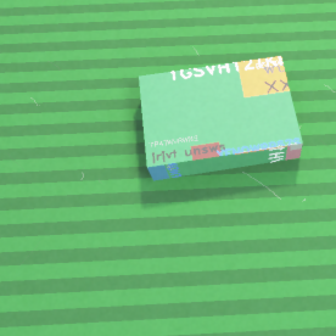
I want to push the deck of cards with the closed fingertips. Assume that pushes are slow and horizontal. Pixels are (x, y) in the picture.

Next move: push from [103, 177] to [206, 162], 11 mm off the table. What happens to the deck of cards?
It slides, and turns counterclockwise by about 25° (seen from above).
